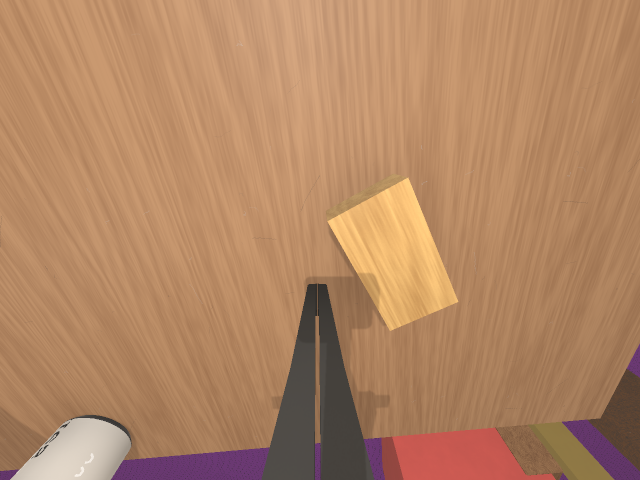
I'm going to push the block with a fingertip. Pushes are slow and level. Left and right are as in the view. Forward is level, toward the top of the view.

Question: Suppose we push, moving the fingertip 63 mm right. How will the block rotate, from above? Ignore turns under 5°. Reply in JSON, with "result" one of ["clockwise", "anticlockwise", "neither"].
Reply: {"result": "anticlockwise"}
